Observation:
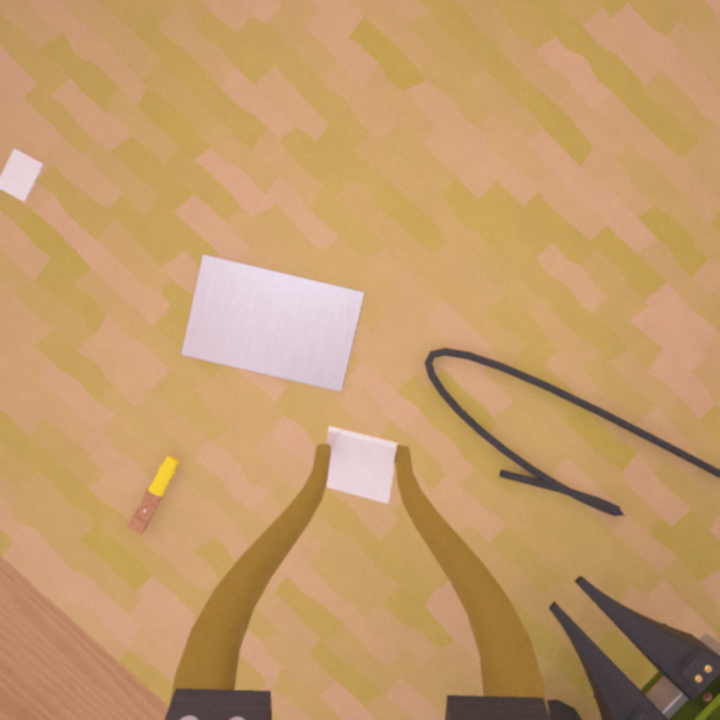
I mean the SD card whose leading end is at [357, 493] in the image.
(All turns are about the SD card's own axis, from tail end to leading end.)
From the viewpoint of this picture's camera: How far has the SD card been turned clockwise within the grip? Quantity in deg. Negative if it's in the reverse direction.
15.2
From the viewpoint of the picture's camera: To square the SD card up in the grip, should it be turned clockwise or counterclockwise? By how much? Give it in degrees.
counterclockwise, 15.2 degrees
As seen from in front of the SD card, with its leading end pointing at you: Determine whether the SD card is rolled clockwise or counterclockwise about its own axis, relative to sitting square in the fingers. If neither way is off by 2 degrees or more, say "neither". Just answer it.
counterclockwise
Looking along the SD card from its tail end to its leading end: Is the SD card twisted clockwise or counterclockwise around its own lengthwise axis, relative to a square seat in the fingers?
clockwise
